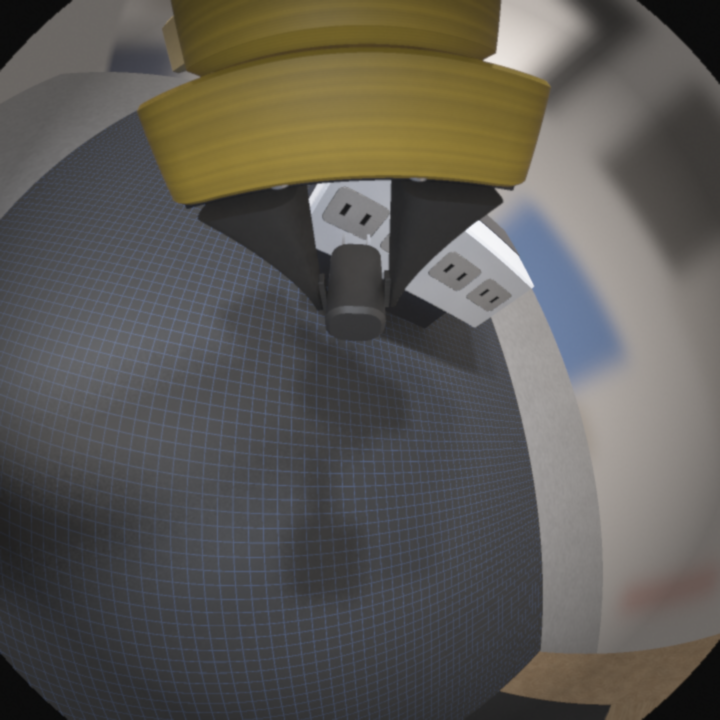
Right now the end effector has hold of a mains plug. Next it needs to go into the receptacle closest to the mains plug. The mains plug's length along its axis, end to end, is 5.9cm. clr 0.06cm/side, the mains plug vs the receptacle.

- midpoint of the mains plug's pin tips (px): x=355, y=238
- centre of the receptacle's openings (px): x=355, y=214
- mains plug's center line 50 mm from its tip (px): x=355, y=310
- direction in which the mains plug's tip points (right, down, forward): [0.01, -0.87, 0.49]
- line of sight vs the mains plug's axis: 36°
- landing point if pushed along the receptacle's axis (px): x=356, y=223

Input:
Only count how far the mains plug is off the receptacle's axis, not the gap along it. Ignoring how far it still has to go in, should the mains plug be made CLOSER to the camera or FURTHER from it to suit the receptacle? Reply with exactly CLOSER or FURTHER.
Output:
CLOSER

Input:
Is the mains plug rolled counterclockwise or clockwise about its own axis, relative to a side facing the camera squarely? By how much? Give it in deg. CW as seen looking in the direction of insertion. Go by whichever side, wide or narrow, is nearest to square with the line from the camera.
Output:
clockwise, 3°

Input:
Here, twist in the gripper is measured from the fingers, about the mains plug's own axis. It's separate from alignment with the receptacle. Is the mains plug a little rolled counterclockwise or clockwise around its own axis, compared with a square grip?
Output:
clockwise

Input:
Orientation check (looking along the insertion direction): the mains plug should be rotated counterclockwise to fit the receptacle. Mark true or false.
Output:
False
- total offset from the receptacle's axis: 6 mm
